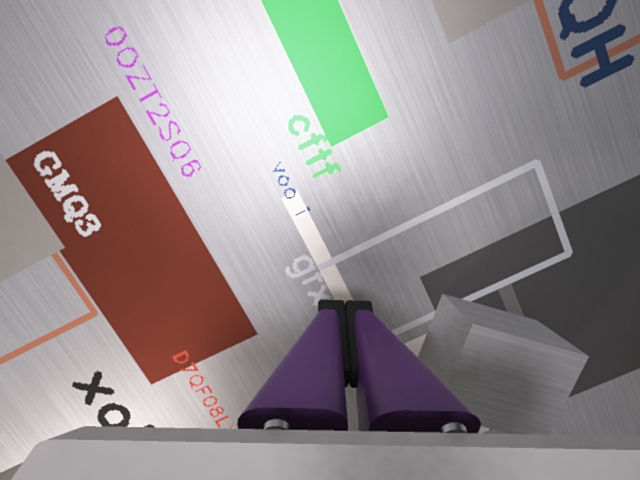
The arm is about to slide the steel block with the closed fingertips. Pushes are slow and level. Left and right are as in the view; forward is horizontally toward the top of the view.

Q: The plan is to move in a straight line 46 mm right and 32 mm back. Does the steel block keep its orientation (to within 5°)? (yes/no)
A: no

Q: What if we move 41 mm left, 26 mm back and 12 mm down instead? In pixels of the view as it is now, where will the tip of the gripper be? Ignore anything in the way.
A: (240, 355)
